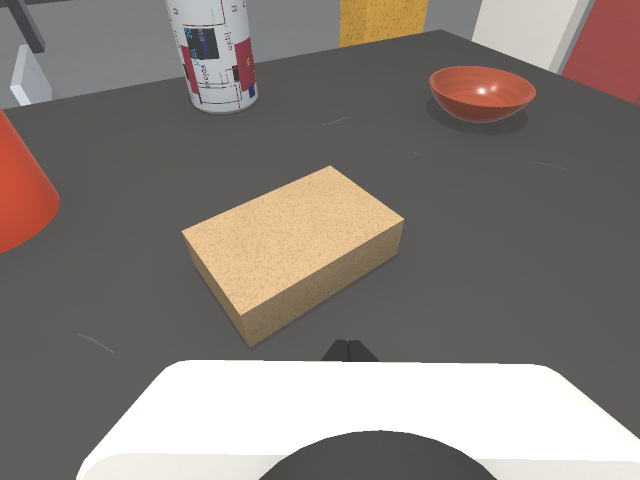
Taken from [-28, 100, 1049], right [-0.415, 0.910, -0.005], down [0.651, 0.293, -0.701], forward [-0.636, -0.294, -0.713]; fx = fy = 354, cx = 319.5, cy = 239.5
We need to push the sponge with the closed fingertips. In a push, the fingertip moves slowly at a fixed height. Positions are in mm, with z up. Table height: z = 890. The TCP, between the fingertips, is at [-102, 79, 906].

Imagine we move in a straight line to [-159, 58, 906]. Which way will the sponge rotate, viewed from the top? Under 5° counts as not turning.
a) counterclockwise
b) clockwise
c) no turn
a

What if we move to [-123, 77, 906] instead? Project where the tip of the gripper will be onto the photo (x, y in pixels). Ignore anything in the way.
[359, 305]
